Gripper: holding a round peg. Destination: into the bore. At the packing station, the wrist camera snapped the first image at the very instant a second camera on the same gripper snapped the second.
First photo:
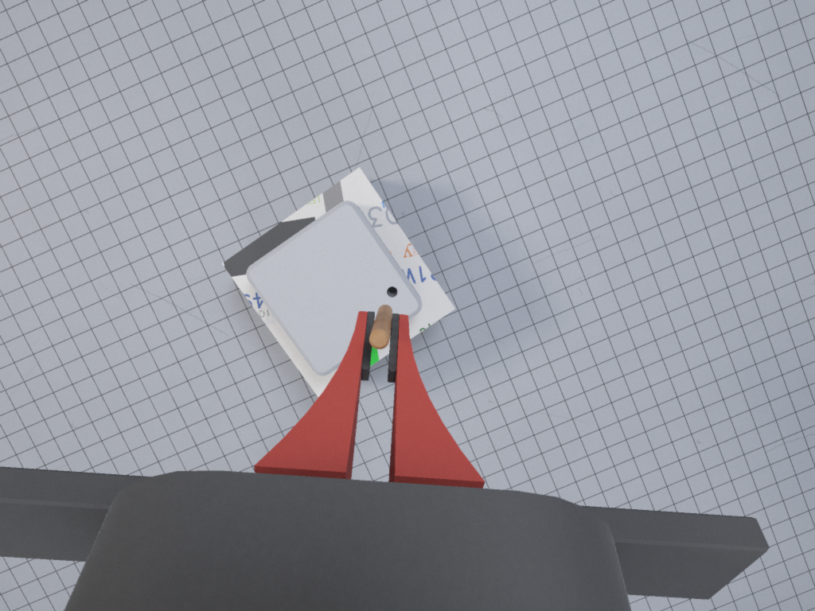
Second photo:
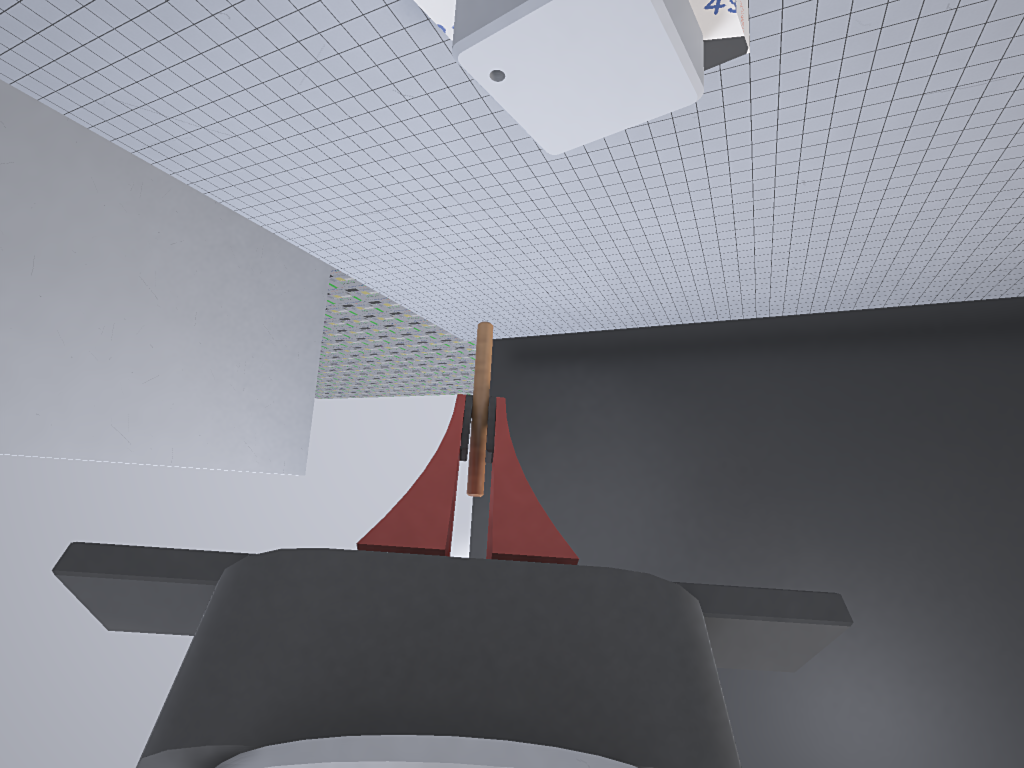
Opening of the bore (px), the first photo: (392, 291)
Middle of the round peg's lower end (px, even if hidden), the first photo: (385, 311)
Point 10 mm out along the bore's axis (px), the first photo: (391, 294)
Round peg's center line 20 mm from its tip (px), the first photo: (383, 321)
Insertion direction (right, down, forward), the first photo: [-0.01, -0.11, 0.99]
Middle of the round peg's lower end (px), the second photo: (485, 323)
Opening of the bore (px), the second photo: (497, 75)
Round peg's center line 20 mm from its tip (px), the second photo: (481, 397)
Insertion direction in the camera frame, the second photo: [0.05, -0.98, 0.19]
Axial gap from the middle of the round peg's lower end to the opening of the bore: 74.2 mm
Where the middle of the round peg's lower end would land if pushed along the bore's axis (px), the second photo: (501, 78)
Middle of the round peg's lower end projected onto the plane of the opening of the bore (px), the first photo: (389, 289)
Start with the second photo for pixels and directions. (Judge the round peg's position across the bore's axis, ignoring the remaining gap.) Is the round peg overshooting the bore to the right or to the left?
right
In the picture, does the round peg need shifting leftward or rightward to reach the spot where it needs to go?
It needs shifting leftward.
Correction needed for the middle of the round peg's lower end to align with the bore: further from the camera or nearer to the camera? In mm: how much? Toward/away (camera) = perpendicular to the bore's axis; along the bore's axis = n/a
0.9 mm nearer
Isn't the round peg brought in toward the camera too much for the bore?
No
